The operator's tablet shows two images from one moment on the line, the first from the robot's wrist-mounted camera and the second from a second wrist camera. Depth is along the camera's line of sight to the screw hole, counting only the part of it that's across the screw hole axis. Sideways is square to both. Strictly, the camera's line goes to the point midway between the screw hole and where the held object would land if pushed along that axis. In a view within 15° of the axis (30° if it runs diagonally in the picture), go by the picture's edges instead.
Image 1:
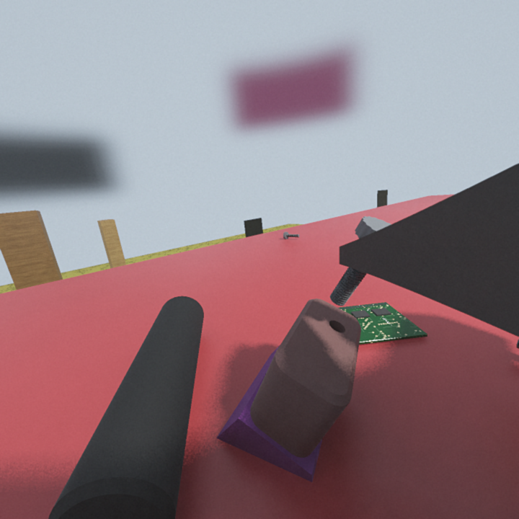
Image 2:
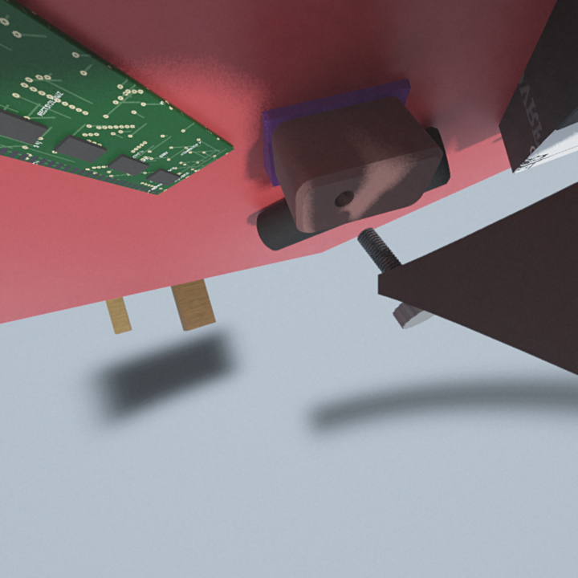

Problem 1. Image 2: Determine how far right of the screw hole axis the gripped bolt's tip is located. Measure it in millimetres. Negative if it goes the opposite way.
0.5
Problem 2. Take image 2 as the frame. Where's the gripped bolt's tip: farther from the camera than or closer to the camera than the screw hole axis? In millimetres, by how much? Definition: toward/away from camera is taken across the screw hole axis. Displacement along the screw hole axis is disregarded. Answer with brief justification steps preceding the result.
Image 2: tip at [365, 234], screw hole at [344, 199]
Image 1: tip at [337, 300], screw hole at [337, 326]
Let g be the gap along the axis, d the offset away from image 2's camera, and s the offset to the right in image 2
s ≈ 0.5 mm
In image 2 it looks 12.5 mm out along the axis: 0.79 g + 0.61 d = 12.5
In image 1 it looks 8.0 mm out along the axis: 0.85 g - 0.29 d - 0.44 s = 8.0
Solving: g = 11.6 mm, d = 5.5 mm
Answer: 5.5 mm farther
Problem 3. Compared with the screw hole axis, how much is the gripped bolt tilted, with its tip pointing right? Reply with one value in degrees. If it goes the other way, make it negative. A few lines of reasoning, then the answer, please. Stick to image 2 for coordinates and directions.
Tip at [365, 234]
30 mm back along its center line: [427, 314]
If it were straight, that would be at [412, 321]
The difference has a component of 17.3 px right
At about 4.13 px/mm, that's 17.3 / 4.13 = 4.2 mm
Its back end leans asin(4.2 / 30) = 8° that way, so its tip points left
Answer: -8
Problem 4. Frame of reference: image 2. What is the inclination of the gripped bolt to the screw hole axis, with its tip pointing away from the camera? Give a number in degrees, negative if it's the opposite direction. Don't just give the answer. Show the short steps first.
If it were straight, the gripped bolt would be seen about 60° from end-on
It's seen about 60° from end-on
Its back end leans 60 - 60 = 0°
Answer: 0
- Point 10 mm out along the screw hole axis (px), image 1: [348, 306]
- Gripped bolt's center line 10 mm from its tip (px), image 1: [351, 279]
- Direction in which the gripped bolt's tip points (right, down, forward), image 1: [-0.29, 0.78, 0.55]
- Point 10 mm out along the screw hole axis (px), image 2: [357, 223]
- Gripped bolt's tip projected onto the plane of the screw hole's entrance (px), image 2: [350, 207]
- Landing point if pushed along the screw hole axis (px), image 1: [324, 323]
